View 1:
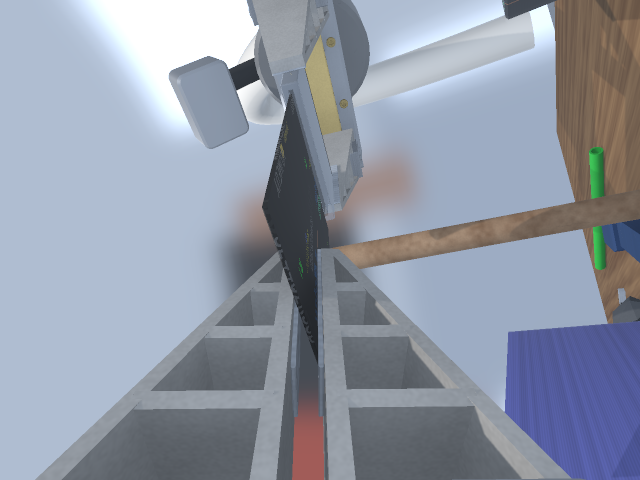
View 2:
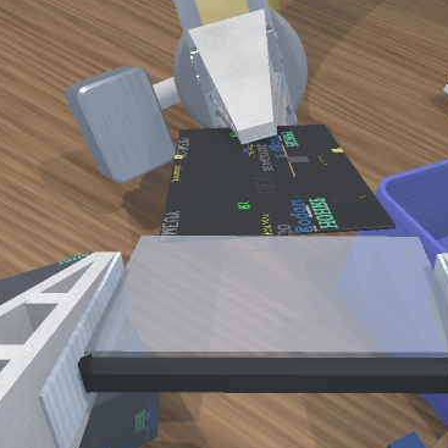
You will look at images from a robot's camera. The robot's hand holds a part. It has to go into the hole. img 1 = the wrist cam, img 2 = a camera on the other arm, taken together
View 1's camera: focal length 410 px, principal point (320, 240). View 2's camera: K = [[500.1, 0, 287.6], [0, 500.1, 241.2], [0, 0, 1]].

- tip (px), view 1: (310, 167)
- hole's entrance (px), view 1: (310, 160)
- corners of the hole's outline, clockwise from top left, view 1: (289, 94), (293, 93), (327, 214), (324, 214)
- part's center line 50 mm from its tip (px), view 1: (309, 235)
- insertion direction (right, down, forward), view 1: [-0.01, -0.63, 0.78]
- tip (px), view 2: (280, 234)
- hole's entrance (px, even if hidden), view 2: (280, 247)
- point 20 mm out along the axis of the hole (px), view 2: (281, 205)
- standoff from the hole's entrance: 6 mm
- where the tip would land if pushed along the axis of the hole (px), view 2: (280, 247)
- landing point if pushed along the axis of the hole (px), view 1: (310, 160)
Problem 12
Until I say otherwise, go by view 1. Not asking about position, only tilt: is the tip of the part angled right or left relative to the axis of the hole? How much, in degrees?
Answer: 0°
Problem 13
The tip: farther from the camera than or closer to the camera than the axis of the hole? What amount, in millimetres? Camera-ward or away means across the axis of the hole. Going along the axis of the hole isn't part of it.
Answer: 0 mm
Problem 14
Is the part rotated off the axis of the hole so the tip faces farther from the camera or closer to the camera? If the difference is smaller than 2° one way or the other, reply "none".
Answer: farther
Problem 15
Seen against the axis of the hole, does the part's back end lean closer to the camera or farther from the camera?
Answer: closer
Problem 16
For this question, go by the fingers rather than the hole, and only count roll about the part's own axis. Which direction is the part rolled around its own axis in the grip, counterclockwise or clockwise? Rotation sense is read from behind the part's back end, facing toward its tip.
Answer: counterclockwise
